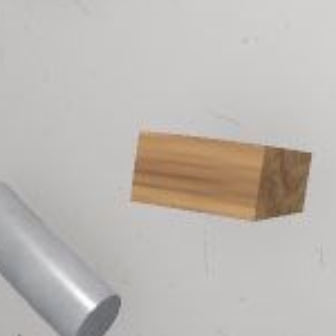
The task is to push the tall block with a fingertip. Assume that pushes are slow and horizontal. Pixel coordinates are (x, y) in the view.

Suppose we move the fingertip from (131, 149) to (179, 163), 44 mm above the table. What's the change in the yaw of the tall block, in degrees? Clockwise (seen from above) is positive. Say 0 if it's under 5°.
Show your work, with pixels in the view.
In the view, it goes mostly right.
The center of mass is at (226, 174). Projected to the push's height, it's at (215, 174).
The push's line passes through the center of mass.
Pushing right, through the center of mass, slides it with almost no turn.
Answer: 0
